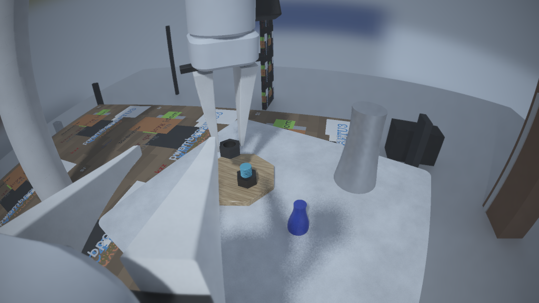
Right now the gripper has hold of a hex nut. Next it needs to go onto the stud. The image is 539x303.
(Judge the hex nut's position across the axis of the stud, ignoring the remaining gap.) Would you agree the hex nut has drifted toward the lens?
No

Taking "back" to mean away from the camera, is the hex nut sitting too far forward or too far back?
too far back

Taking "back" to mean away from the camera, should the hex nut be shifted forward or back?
forward

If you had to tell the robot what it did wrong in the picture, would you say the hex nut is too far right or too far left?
I'd say it's too far left.

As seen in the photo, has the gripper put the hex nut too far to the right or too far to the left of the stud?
It has put it too far to the left.
